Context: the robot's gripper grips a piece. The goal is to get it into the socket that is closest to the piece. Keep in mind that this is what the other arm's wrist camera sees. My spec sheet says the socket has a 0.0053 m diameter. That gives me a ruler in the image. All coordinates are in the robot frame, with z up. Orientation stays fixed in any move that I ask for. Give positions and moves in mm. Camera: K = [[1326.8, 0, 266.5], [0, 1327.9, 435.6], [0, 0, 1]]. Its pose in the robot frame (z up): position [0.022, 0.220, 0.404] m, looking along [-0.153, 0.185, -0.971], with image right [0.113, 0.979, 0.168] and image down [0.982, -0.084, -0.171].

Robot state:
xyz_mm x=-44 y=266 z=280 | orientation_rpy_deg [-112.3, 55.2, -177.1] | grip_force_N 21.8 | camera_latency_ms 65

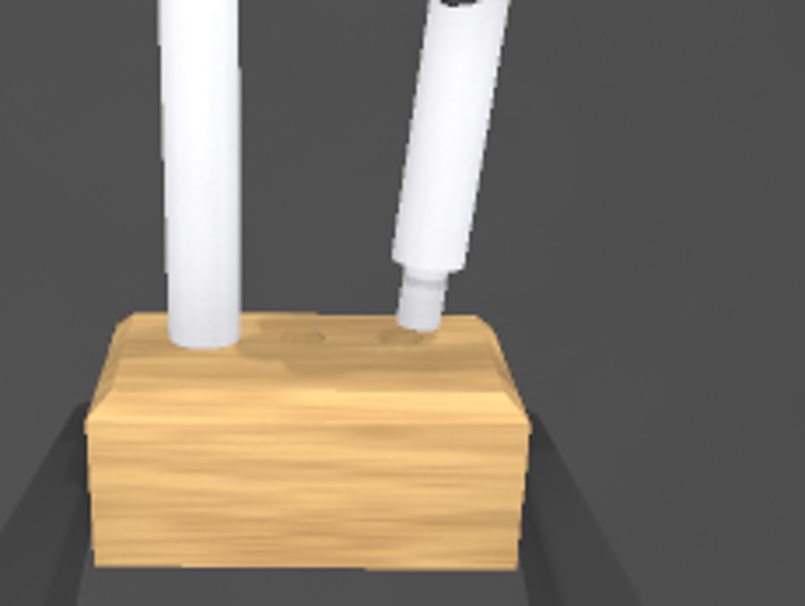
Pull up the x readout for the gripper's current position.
-44

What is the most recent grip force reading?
21.8 N

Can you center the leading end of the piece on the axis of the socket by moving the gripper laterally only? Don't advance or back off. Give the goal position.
x=-43 y=264 z=281
